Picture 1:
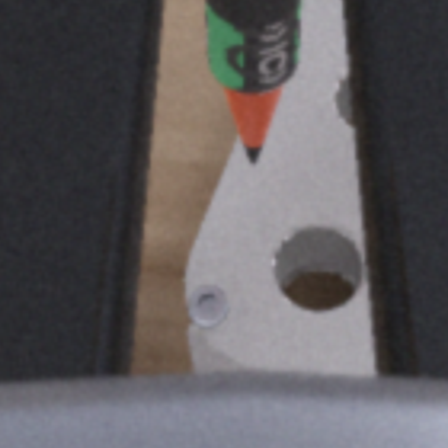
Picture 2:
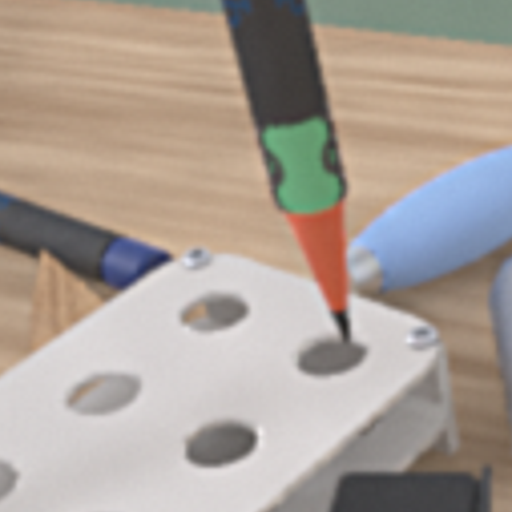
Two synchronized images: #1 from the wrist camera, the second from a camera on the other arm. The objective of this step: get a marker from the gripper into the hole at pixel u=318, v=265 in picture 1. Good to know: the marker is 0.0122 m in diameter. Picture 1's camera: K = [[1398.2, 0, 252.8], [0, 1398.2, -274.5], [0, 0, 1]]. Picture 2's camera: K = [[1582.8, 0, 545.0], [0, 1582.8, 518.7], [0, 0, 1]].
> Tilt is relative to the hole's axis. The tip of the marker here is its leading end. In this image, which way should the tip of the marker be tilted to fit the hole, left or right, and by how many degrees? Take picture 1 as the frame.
Right, 3 degrees
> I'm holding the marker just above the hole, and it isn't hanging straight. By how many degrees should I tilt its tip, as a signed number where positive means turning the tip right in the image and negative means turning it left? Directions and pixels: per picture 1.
3°
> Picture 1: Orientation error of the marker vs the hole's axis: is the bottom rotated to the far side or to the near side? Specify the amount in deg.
0°
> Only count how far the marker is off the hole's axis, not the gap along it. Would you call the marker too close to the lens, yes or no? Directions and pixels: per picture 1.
No
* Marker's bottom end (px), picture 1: (253, 160)
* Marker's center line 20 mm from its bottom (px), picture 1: (253, 86)
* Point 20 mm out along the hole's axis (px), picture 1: (316, 198)
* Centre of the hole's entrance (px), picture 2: (330, 353)
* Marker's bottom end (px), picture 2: (346, 339)
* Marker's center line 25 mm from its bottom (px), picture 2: (315, 211)
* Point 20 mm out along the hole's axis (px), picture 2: (310, 258)
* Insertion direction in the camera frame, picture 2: [0.08, 0.75, 0.66]
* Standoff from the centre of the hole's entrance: 11 mm
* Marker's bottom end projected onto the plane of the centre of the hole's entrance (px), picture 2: (357, 392)
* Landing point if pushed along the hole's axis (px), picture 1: (256, 198)
